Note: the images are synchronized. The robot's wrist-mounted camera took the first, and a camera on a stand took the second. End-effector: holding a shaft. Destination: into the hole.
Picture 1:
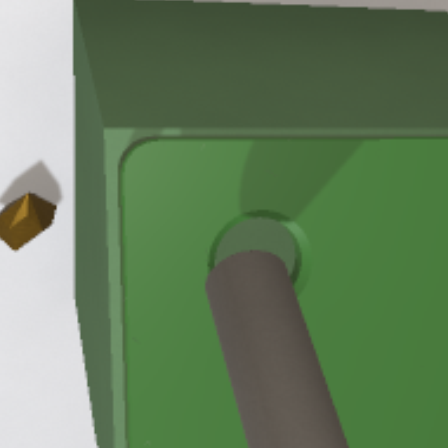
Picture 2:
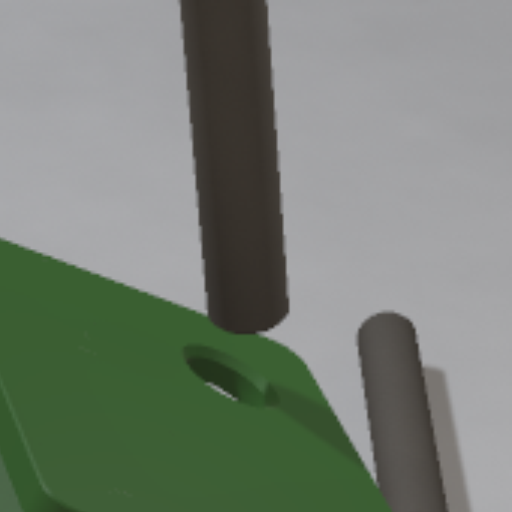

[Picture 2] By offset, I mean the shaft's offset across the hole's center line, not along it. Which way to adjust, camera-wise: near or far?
Near.

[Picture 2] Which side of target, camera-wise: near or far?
Far.

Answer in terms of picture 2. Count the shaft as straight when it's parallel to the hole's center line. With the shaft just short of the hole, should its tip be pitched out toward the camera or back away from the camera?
Out toward the camera

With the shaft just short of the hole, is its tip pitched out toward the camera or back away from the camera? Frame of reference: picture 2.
Back away from the camera

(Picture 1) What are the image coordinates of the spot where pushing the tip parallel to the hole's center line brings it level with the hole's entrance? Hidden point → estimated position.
(232, 265)

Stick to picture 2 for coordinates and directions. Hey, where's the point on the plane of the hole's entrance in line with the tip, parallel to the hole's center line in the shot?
(221, 361)

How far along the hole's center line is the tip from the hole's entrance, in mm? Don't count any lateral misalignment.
10 mm

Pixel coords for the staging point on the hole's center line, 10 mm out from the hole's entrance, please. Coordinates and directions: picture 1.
(274, 273)

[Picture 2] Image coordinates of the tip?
(248, 315)

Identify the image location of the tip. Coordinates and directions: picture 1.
(245, 276)

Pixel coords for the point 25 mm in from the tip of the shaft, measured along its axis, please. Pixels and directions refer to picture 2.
(238, 194)

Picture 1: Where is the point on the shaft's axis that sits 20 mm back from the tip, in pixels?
(272, 363)

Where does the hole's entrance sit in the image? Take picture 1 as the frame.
(261, 262)

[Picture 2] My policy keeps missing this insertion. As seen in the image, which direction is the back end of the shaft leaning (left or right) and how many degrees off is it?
Left, 28.8 degrees

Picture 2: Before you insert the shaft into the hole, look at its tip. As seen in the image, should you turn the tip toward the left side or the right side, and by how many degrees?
The left side, 28.8 degrees

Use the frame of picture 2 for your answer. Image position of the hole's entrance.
(230, 376)

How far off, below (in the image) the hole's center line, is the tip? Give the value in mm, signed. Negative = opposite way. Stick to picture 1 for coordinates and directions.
0
